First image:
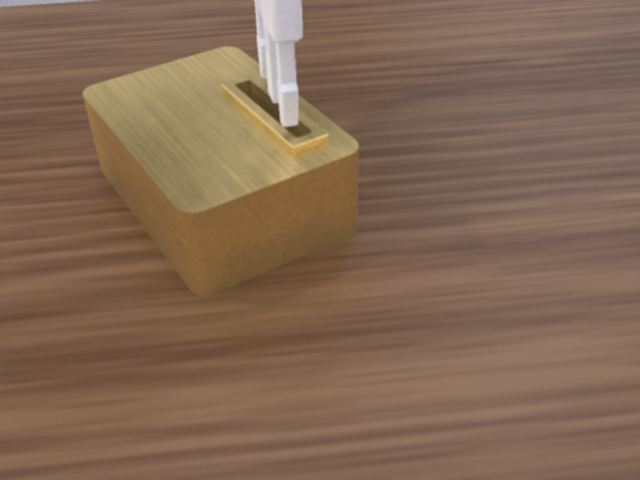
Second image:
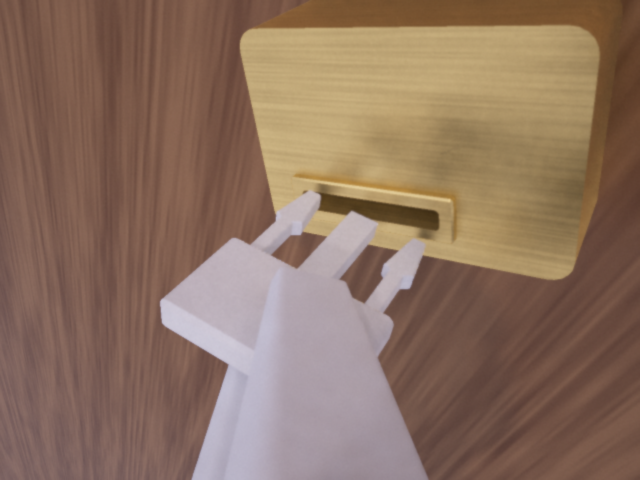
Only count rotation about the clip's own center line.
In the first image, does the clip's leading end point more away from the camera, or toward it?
away
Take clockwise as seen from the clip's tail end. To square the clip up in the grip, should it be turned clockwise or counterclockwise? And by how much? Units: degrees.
clockwise, 18°
